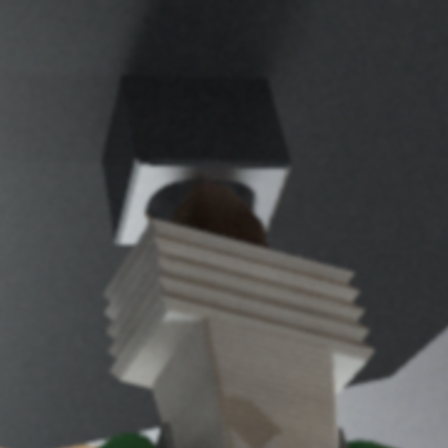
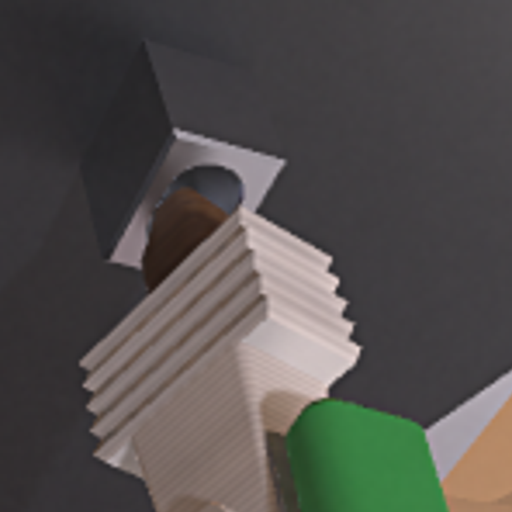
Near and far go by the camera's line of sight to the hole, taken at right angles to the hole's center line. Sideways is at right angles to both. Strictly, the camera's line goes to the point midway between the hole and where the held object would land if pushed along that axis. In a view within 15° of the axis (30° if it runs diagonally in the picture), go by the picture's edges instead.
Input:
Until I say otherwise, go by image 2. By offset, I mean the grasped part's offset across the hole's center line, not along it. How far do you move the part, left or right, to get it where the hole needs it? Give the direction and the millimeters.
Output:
1.1 mm right
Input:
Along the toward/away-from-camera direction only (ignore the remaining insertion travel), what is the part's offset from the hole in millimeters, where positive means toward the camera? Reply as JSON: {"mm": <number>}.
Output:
{"mm": 1.4}
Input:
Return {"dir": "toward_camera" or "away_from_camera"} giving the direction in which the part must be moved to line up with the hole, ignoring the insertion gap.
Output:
{"dir": "away_from_camera"}
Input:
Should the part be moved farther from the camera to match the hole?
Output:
Yes
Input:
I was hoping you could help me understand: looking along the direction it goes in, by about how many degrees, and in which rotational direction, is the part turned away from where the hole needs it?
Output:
15° clockwise
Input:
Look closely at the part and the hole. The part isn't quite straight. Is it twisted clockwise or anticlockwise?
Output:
clockwise
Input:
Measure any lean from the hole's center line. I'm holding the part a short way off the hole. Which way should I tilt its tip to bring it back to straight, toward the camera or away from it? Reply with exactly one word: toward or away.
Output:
away
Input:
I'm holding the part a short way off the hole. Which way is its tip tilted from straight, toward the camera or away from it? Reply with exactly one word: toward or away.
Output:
toward
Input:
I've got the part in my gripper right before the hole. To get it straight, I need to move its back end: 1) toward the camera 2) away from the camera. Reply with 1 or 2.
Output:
1
